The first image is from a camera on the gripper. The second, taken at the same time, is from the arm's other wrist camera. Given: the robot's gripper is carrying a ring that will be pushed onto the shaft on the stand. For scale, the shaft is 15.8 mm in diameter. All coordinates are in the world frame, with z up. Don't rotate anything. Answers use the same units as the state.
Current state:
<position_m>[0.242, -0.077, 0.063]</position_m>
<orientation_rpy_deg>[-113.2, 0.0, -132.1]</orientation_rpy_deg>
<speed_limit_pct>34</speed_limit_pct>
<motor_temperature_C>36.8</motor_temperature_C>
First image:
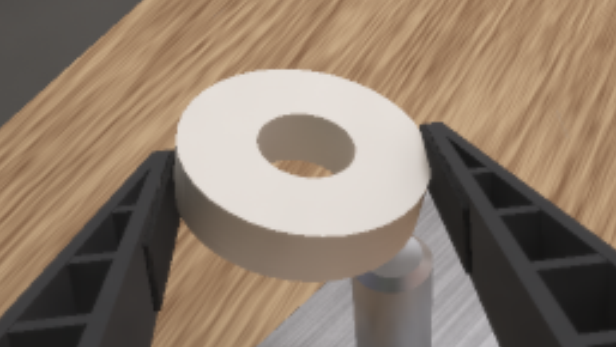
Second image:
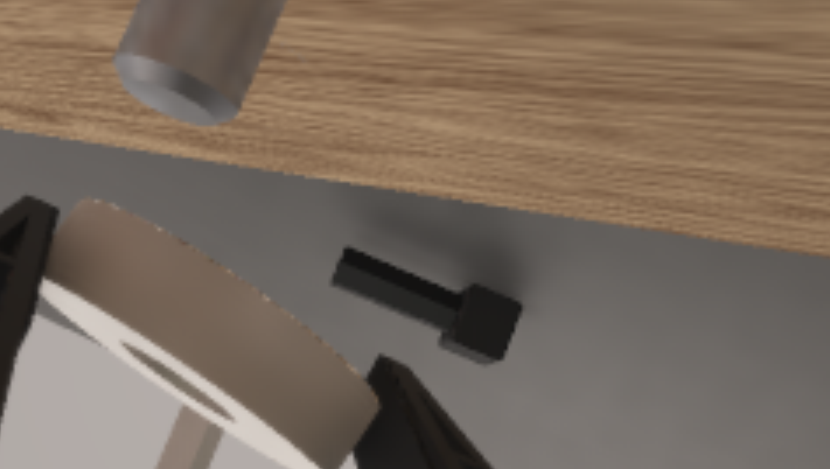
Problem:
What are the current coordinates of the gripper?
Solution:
[0.242, -0.077, 0.063]
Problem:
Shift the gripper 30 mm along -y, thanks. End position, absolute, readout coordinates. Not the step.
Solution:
[0.242, -0.107, 0.063]
